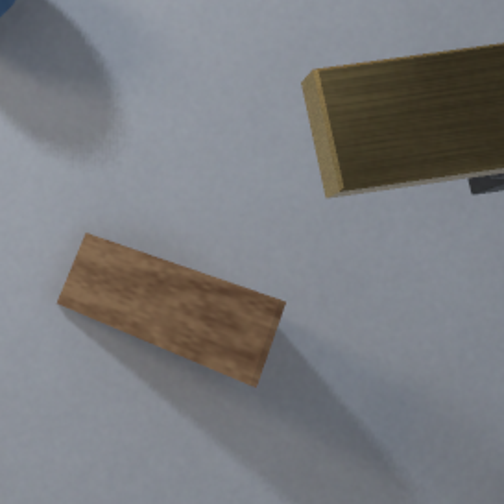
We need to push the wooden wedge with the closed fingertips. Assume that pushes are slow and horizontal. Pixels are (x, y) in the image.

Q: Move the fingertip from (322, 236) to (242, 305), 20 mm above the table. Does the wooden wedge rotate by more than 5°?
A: Yes
